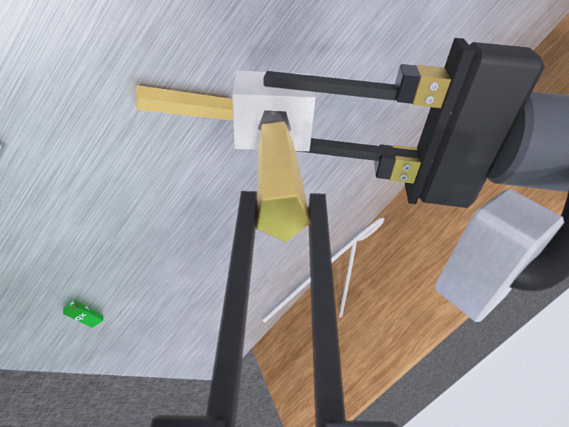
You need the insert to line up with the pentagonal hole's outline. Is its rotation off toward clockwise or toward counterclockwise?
It's off toward counterclockwise.
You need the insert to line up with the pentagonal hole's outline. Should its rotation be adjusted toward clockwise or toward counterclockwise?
It should be adjusted toward clockwise.
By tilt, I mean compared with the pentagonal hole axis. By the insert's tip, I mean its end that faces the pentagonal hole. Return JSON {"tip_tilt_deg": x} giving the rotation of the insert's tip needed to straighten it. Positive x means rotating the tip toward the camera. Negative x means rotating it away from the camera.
{"tip_tilt_deg": 11}
